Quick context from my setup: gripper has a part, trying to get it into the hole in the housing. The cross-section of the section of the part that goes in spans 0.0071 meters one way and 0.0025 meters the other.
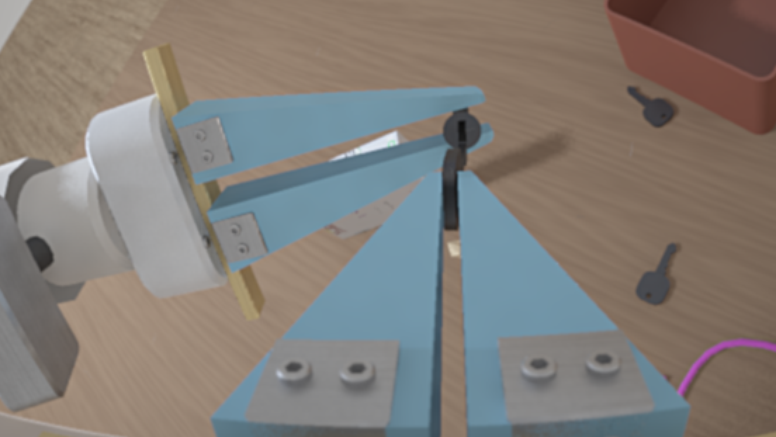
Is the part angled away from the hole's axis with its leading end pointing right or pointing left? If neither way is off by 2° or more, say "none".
Right
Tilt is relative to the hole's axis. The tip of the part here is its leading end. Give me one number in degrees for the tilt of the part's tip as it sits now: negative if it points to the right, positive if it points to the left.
-7°
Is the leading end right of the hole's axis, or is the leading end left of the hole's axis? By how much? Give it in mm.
0.1 mm right
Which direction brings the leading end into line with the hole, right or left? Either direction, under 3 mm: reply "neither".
neither
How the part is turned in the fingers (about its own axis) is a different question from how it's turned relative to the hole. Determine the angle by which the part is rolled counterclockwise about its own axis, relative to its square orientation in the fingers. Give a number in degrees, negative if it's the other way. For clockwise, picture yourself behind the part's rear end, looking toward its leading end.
0
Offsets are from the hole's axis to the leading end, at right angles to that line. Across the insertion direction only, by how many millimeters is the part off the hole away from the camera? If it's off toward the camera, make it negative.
+6.7 mm
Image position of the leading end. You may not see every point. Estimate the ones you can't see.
(463, 150)
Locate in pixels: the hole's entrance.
(462, 131)
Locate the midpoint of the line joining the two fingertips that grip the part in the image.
(450, 191)
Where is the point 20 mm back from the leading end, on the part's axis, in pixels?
(457, 171)
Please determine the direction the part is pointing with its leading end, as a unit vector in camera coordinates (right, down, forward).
[0.12, -0.31, 0.94]
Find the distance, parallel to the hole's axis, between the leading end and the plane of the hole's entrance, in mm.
0.6 mm
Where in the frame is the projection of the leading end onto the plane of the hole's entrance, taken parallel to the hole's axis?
(463, 150)
